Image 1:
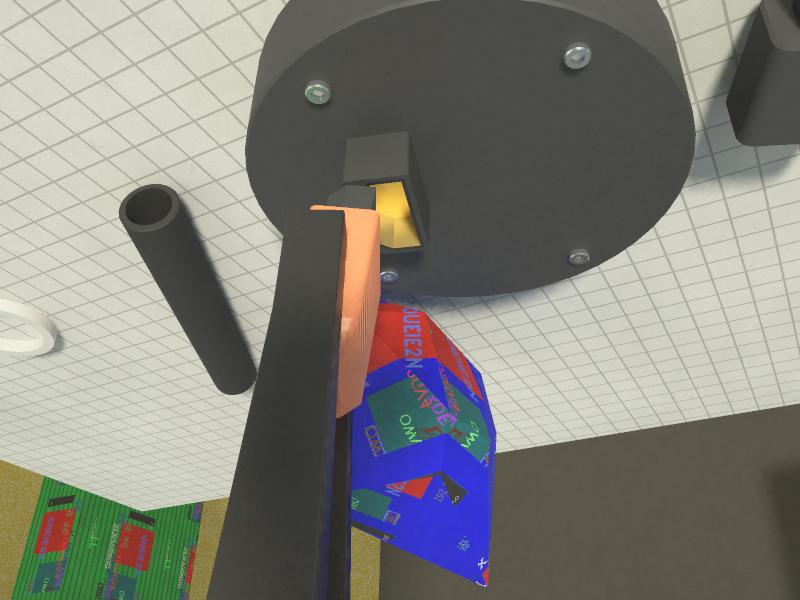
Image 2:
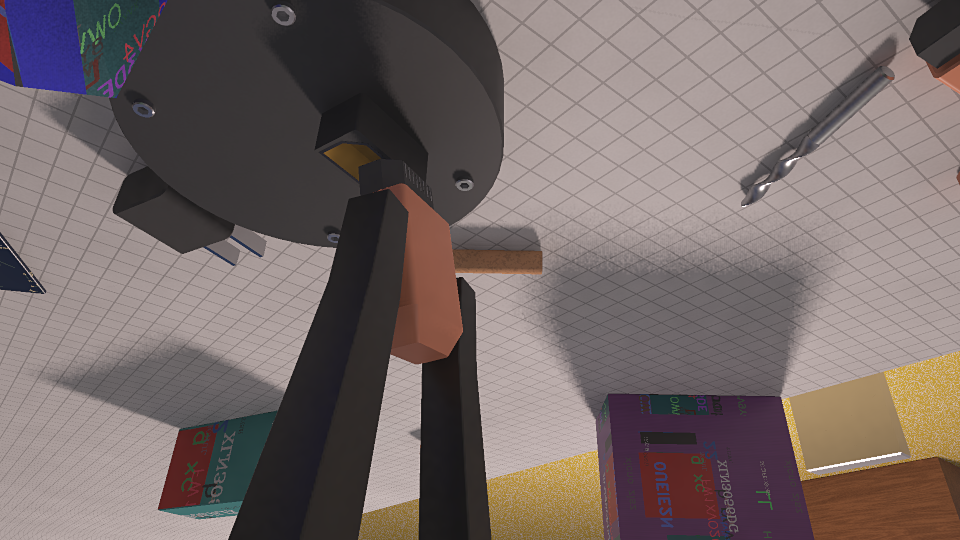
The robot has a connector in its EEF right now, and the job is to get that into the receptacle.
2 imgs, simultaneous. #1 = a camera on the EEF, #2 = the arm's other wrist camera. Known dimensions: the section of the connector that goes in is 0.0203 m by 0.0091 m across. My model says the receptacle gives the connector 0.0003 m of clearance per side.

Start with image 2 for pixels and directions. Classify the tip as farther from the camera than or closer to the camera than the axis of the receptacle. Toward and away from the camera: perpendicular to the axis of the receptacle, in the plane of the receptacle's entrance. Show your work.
Image 2: tip at (399, 180), receptacle at (371, 171)
Image 1: tip at (353, 224), receptacle at (387, 217)
Let g be the gap along the axis, d the offset away from image 2's camera, and s the offset to the right in image 2
s ≈ 6.4 mm
In image 2 it looks 0.9 mm out along the axis: 0.78 g + 0.63 d - 0.02 s = 0.9
In image 1 it looks 1.6 mm out along the axis: 0.79 g - 0.52 d - 0.32 s = 1.6
Solving: g = 3.1 mm, d = -2.3 mm
Answer: Closer
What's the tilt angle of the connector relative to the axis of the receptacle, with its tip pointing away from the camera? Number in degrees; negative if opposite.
-7
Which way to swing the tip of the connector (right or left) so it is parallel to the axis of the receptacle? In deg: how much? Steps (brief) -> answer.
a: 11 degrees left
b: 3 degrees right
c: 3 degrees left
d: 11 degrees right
Tip at (399, 180)
30 mm back along its center line: (412, 304)
If it were straight, that would be at (386, 296)
The difference has a component of 27.2 px right
At about 4.93 px/mm, that's 27.2 / 4.93 = 5.5 mm
Its rear end leans asin(5.5 / 30) = 11° that way, so its tip points left
Answer: d
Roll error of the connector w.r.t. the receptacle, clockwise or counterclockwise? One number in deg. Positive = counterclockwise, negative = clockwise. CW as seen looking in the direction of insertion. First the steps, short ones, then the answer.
Across its tip, its midline runs from (381, 186) to (417, 174)
Matched to the receptacle, that would run from (384, 187) to (415, 172)
So it's rolled about 12° clockwise
Answer: -12
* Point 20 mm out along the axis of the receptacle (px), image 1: (384, 302)
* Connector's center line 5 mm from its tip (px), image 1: (349, 242)
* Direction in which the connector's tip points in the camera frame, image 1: [0.11, -0.73, 0.68]
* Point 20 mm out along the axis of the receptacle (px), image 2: (361, 244)
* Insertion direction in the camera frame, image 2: [0.02, -0.85, 0.53]
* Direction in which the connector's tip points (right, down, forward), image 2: [-0.14, -0.91, 0.39]
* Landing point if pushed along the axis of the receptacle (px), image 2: (400, 169)
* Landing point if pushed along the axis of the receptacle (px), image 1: (354, 212)
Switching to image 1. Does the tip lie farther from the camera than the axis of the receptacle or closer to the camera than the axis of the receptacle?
Closer
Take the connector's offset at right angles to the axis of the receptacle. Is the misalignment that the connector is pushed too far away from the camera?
No
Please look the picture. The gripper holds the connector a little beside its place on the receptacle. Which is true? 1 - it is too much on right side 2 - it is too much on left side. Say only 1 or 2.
2
